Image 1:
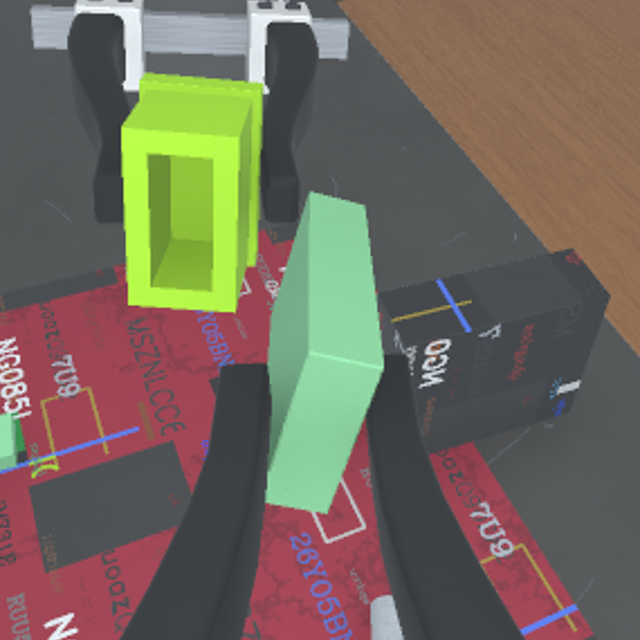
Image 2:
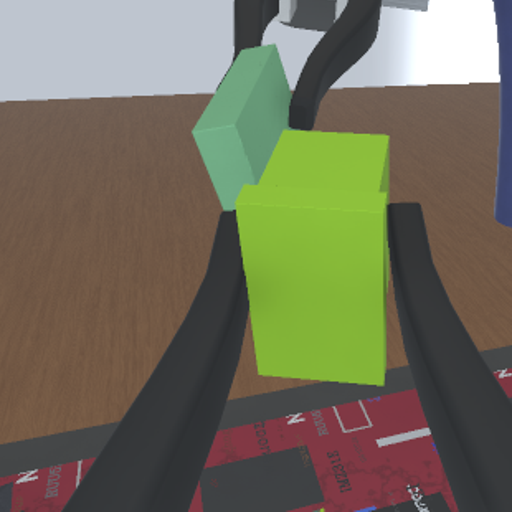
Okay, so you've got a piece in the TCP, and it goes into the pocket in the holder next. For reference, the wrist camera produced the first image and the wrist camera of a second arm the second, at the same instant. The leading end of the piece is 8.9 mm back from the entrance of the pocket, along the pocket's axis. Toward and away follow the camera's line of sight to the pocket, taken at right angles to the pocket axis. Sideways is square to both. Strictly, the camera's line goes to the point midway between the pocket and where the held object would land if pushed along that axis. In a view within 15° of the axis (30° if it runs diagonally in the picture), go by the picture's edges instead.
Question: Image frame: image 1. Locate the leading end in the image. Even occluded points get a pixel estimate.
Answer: (316, 261)
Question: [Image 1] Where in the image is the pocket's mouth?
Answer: (181, 225)
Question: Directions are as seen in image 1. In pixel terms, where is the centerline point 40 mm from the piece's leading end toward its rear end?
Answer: (318, 412)
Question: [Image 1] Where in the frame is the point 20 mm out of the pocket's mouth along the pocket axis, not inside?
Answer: (157, 282)
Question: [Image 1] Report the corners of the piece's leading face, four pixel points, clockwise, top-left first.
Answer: (309, 190), (364, 204), (323, 325), (271, 314)
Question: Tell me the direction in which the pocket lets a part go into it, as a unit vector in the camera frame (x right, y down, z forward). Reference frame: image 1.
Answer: [-0.01, -0.46, 0.89]
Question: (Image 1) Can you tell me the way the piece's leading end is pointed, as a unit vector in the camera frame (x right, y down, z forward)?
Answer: [-0.07, -0.46, 0.88]
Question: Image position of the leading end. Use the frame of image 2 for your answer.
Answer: (232, 178)
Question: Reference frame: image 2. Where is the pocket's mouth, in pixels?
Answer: (339, 209)
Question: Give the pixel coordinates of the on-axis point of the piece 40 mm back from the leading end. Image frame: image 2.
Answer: (268, 96)
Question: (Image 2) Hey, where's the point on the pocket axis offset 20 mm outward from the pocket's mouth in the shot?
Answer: (353, 156)
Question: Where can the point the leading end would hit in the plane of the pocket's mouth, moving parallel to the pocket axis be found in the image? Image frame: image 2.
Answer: (219, 203)
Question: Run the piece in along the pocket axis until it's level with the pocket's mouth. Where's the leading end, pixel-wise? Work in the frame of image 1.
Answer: (319, 237)
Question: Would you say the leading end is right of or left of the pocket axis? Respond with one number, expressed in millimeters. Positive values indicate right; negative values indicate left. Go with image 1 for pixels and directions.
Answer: 24.7
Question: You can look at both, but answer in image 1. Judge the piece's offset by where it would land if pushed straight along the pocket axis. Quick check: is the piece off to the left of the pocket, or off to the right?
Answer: It's off to the right.
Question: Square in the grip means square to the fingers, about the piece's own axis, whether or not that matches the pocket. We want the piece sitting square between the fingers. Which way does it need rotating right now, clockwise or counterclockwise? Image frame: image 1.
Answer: It needs rotating counterclockwise, by 19.3°.
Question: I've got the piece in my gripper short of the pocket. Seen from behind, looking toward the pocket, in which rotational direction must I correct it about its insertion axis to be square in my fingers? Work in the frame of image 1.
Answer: Counter-clockwise
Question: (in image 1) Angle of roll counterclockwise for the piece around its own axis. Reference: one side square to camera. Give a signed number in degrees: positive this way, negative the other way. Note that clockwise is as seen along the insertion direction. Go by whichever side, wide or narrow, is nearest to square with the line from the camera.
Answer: -16.3
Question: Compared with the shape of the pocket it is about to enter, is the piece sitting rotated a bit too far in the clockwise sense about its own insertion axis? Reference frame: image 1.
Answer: Yes
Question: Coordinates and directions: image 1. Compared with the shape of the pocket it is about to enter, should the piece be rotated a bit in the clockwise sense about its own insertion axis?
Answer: No
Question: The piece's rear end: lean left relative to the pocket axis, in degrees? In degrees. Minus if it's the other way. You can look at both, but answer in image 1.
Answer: -3.2
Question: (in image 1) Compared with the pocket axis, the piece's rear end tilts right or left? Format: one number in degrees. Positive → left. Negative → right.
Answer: -3.2
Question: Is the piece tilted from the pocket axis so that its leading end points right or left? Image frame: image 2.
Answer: right
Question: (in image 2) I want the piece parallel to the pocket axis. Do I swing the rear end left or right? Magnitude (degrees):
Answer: right, 2.9°
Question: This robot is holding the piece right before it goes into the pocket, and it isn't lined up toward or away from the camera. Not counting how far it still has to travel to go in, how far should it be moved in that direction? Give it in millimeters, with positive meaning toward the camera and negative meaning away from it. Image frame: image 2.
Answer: +9.6 mm
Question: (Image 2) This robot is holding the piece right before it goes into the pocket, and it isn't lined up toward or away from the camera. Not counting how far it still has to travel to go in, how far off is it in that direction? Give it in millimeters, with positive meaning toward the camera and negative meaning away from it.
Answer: -9.6 mm
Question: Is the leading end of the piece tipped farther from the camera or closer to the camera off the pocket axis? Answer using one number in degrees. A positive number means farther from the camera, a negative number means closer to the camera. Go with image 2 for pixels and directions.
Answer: -1.4
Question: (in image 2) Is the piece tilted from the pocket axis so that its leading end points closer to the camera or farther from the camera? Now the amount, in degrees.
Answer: closer, 1.4°
